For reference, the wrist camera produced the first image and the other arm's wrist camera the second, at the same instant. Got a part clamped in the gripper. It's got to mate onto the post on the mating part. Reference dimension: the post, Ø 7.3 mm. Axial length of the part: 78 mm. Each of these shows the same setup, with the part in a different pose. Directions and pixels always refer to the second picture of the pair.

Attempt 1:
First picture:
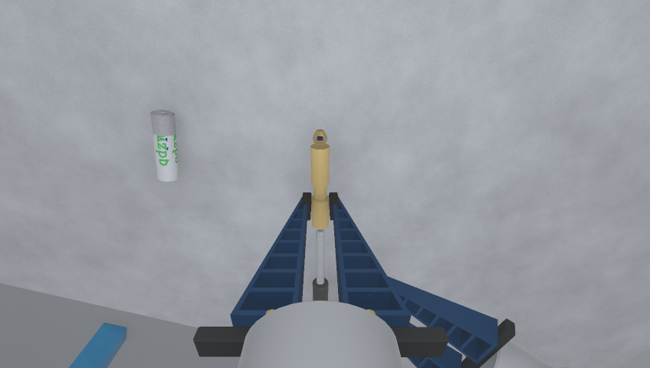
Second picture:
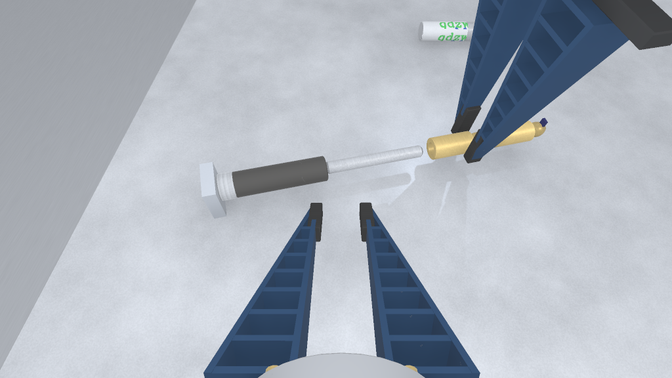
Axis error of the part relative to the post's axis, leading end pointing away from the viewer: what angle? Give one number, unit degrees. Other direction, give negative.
0
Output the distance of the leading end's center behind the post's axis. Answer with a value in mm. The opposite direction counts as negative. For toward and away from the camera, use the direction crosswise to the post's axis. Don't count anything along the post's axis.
0
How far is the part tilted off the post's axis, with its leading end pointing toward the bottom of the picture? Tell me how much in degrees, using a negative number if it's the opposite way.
0
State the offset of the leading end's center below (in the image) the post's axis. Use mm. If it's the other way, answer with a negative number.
0
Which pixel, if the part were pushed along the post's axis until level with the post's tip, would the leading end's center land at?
x=421, y=150
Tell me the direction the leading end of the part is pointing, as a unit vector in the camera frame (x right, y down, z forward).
[-0.97, 0.19, -0.15]
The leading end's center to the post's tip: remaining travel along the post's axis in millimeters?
6 mm

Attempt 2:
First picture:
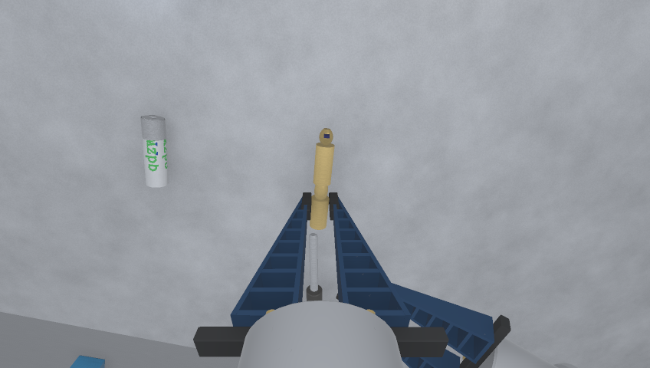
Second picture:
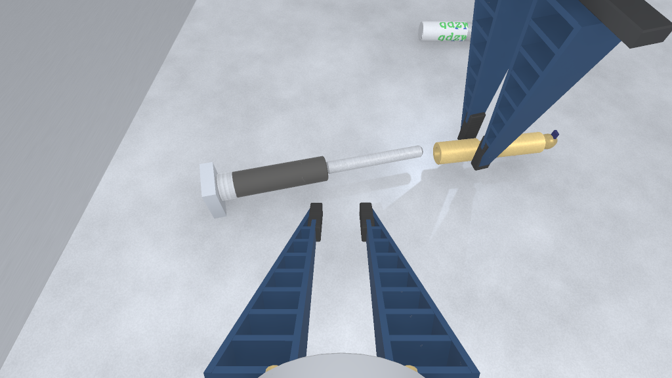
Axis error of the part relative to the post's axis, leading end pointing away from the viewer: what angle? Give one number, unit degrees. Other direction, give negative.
3
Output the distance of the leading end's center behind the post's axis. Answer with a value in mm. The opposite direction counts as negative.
-2
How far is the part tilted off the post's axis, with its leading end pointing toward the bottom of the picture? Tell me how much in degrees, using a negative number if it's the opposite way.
-4
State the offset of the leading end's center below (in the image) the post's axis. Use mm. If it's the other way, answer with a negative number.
3
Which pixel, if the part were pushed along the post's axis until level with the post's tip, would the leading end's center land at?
x=423, y=155
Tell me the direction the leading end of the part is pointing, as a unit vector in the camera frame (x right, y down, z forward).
[-0.99, 0.12, -0.11]
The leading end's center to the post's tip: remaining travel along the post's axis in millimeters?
9 mm

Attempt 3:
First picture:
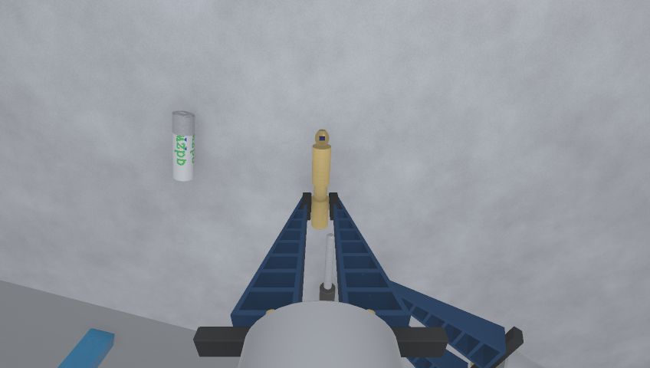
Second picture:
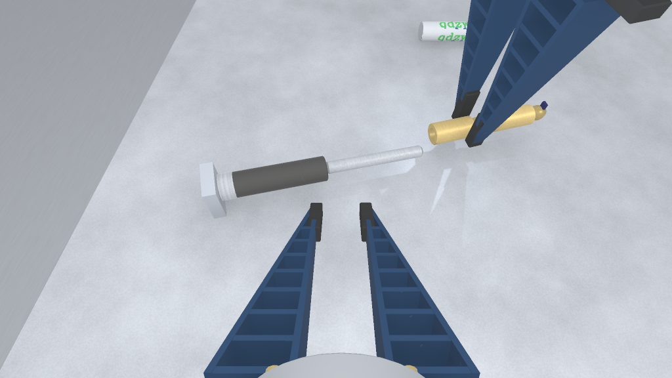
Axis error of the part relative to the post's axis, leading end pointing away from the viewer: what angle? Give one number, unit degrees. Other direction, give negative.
1
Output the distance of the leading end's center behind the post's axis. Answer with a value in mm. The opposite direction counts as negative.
5
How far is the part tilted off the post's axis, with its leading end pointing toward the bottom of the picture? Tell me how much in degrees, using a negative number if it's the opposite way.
2
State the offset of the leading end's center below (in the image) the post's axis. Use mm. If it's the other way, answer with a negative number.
-9
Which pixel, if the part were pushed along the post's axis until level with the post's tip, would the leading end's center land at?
x=416, y=137
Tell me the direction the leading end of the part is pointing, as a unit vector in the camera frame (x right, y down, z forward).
[-0.97, 0.21, -0.13]
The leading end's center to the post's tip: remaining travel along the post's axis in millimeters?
11 mm

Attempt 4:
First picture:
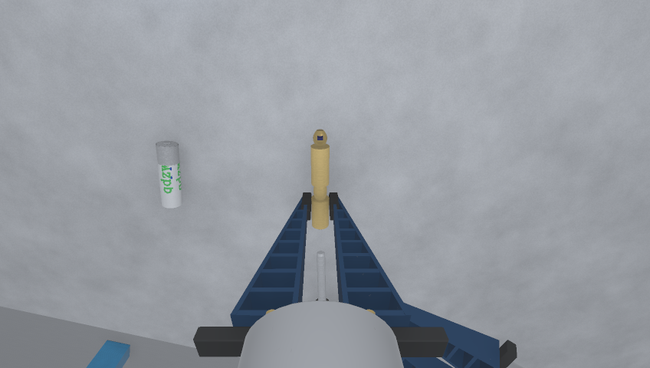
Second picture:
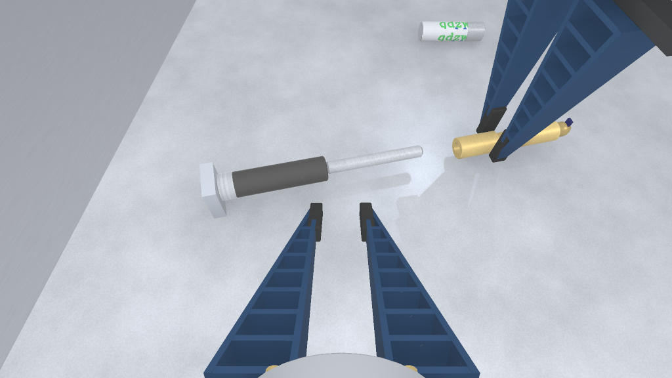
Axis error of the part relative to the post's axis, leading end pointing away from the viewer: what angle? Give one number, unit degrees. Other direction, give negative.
3
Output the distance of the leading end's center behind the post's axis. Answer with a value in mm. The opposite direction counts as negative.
4
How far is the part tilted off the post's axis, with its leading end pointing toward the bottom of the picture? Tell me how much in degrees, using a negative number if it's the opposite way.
0
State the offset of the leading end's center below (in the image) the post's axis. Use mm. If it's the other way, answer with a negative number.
3
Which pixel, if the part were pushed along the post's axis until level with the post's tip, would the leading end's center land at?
x=420, y=155
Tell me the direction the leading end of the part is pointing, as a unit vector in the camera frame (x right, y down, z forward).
[-0.98, 0.19, -0.11]
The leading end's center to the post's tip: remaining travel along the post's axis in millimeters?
25 mm

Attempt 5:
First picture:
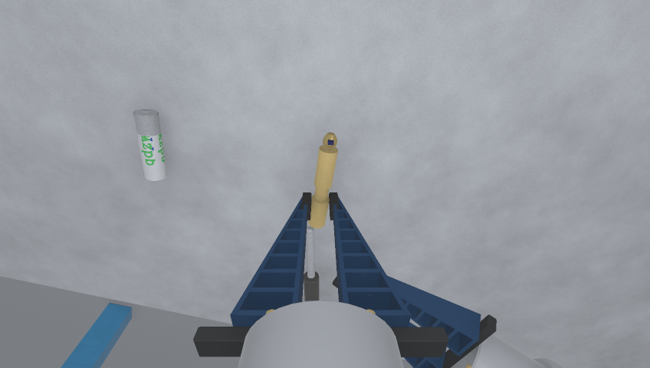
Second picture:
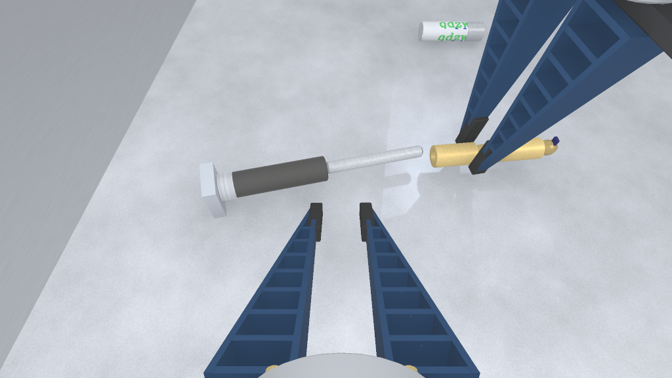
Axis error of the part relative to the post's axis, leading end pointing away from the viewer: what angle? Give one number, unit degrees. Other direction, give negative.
5
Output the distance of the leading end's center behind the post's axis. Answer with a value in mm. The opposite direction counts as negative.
-3
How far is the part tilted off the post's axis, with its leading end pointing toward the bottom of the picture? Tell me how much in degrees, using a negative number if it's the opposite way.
-6
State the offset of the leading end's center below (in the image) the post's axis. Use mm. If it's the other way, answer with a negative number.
5
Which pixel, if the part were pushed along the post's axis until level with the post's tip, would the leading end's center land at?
x=425, y=158
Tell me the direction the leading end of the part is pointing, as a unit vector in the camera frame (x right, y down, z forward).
[-0.99, 0.09, -0.08]
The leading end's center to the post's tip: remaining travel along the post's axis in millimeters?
5 mm

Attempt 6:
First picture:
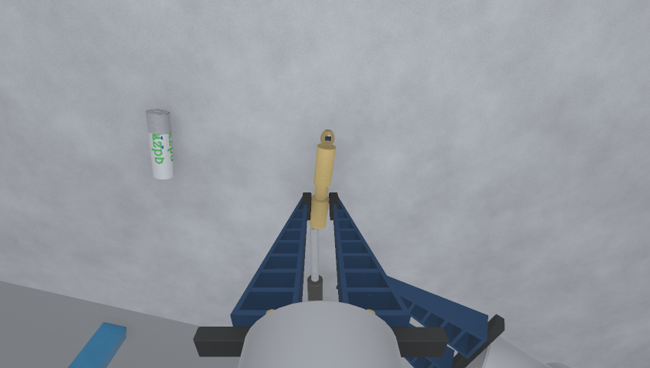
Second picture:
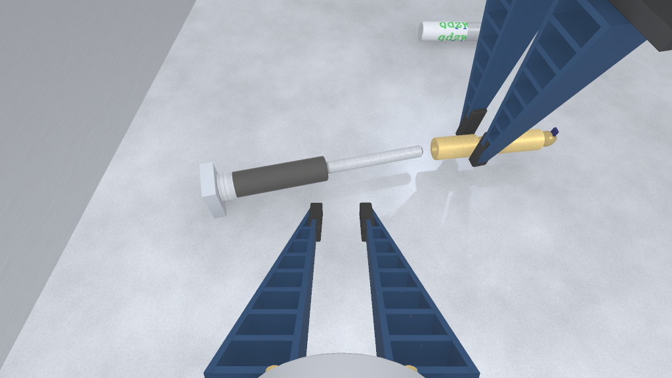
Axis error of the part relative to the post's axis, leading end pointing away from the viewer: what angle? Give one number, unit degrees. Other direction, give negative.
3
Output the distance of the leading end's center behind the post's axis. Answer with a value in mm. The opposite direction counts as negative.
-5
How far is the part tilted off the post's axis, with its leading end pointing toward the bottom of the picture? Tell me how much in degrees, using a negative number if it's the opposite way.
-5
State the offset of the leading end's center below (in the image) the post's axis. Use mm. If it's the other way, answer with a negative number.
0
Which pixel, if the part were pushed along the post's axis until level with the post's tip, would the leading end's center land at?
x=424, y=150
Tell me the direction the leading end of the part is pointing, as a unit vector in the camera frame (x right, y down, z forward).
[-0.99, 0.10, -0.11]
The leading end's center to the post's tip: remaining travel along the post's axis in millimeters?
6 mm
